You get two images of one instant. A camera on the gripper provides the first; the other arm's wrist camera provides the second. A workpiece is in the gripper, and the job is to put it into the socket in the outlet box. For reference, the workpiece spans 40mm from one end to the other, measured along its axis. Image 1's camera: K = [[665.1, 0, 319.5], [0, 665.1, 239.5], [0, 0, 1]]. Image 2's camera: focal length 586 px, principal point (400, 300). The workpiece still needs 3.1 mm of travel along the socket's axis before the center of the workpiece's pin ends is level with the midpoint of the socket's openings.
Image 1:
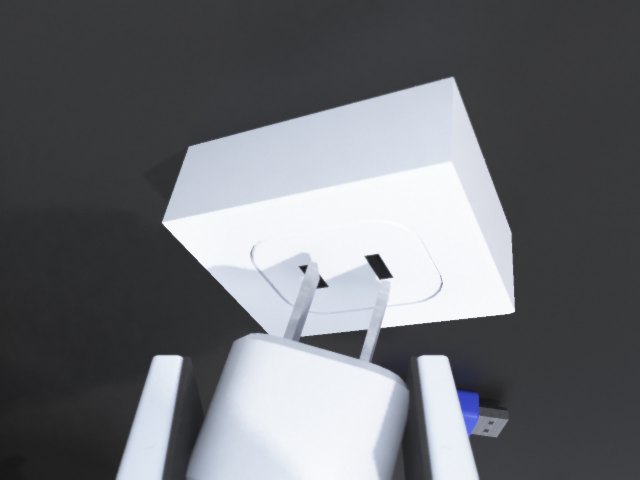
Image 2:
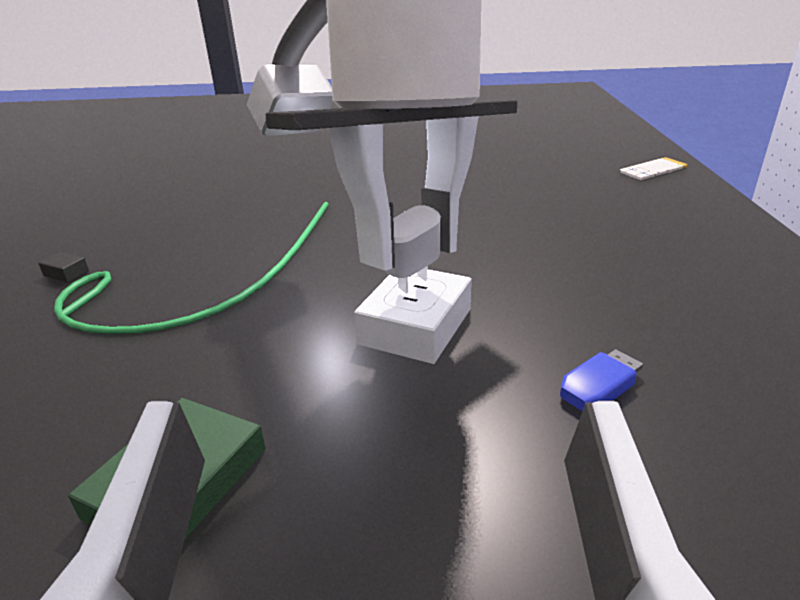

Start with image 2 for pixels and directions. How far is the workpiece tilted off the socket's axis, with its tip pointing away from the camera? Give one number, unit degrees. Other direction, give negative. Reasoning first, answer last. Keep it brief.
If it were straight, the workpiece would be seen about 60° from end-on
It's seen about 45° from end-on
Its tail end leans 60 - 45 = 15° toward the camera, so its tip points away from the camera
=> 15

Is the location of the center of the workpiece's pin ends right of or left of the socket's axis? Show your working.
Tip at (412, 284), socket at (415, 292)
Gap along the axis ≈ 3.1 mm
Pushed straight in, it lands at (413, 289)
Its miss has a component of 2.4 px left
Scale that way ≈ 2.0 px/mm
Offset = 2.4 / 2.0 = 1.2 mm
=> Left

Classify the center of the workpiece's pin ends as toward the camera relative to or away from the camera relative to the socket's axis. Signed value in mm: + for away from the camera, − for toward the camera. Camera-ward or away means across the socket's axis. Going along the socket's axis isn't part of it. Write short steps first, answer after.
Image 2: tip at (412, 284), socket at (415, 292)
Image 1: tip at (350, 277), socket at (345, 272)
Let g be the gap along the axis, d the offset away from image 2's camera, and s the offset to the right in image 2
s ≈ -1.2 mm
In image 2 it looks 4.3 mm out along the axis: 0.86 g + 0.52 d = 4.3
In image 1 it looks 0.8 mm out along the axis: 0.83 g - 0.44 d + 0.34 s = 0.8
Solving: g = 3.1 mm, d = 3.1 mm
=> 3.1

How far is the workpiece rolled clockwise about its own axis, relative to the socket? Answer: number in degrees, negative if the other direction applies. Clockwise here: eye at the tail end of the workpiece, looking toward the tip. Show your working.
Across its tip, its midline runs from (402, 291) to (423, 277)
Matched to the socket, that would run from (407, 293) to (418, 275)
So it's rolled about 25° clockwise
=> 25

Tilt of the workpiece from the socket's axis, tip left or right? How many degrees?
0 degrees
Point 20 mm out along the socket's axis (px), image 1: (331, 374)
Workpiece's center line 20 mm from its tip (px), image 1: (315, 388)
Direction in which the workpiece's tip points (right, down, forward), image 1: [0.29, -0.86, 0.41]
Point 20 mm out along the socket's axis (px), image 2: (414, 257)
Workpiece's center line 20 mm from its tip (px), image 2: (411, 254)
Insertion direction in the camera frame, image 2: [0.03, 0.85, 0.53]
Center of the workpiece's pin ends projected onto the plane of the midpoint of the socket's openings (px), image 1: (352, 262)

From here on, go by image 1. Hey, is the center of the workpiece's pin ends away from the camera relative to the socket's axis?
No
